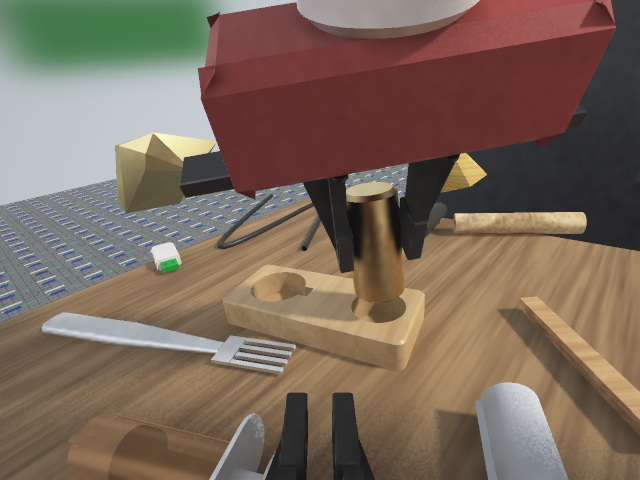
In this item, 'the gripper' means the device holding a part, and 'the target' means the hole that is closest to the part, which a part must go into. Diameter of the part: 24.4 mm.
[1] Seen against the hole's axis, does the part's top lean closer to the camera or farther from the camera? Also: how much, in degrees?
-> 0 degrees

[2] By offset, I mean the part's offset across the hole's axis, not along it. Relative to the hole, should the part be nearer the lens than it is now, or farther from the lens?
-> Farther

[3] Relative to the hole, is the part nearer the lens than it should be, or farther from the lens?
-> Nearer

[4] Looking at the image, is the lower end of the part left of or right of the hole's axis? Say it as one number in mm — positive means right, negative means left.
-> 0.9

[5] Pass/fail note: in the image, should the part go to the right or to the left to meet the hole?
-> To the left

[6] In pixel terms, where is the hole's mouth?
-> (378, 305)

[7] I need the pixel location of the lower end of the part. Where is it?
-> (379, 291)

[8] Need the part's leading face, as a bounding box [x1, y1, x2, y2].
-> [359, 280, 400, 303]

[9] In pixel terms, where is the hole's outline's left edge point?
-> (351, 305)

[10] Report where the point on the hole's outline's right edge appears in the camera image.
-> (406, 305)

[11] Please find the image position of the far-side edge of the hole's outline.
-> (377, 291)

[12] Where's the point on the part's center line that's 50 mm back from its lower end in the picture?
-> (369, 194)

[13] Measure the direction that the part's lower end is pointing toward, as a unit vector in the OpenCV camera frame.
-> [0.16, 0.91, 0.39]

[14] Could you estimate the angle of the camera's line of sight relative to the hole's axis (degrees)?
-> 55 degrees

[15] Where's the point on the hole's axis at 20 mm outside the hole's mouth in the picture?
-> (377, 272)

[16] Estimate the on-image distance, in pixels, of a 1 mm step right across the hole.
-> 2.0

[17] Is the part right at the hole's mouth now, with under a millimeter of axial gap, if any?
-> no

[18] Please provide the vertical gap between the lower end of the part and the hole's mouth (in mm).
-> 11.1 mm

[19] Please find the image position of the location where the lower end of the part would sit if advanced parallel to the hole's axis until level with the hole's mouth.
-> (380, 310)

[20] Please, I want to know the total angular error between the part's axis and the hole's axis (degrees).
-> 4 degrees
